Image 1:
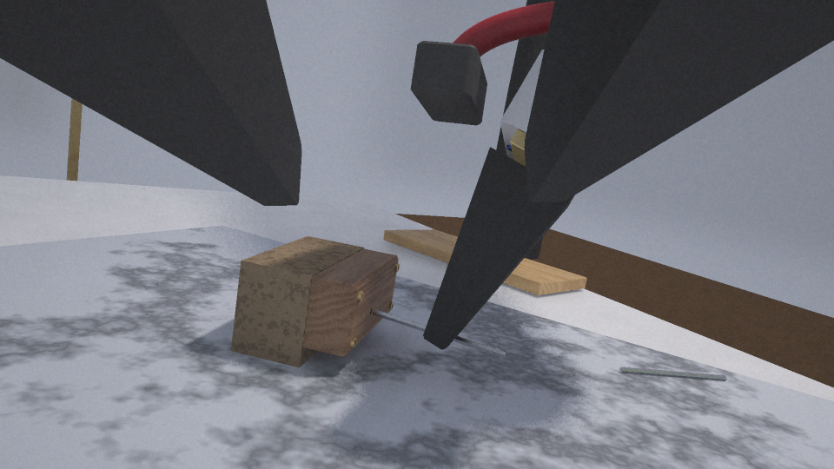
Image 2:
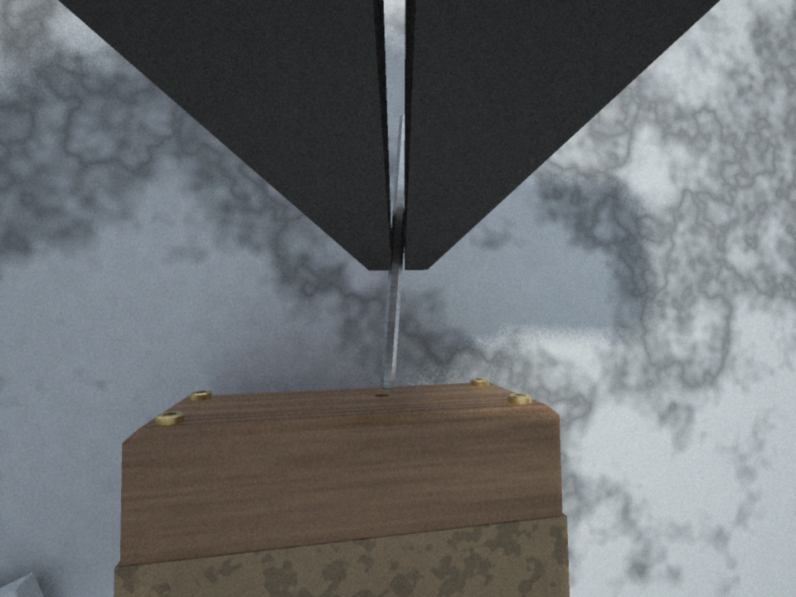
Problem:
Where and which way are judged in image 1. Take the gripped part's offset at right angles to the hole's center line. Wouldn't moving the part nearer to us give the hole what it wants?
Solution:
No
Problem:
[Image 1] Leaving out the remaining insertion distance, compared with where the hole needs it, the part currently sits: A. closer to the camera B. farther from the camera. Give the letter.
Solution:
A
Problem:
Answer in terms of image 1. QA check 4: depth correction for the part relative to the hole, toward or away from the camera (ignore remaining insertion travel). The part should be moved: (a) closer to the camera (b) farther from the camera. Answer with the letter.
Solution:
b
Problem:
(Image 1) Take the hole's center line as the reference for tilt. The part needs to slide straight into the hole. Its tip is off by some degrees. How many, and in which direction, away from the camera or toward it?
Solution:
4 degrees, away from the camera.
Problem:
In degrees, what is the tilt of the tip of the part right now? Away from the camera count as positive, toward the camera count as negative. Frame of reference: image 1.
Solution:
+4°
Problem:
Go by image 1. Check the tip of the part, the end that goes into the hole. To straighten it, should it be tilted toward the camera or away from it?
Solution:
Toward the camera
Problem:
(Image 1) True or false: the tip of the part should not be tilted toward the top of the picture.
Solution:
True
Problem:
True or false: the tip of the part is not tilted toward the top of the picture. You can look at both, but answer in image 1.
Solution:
False
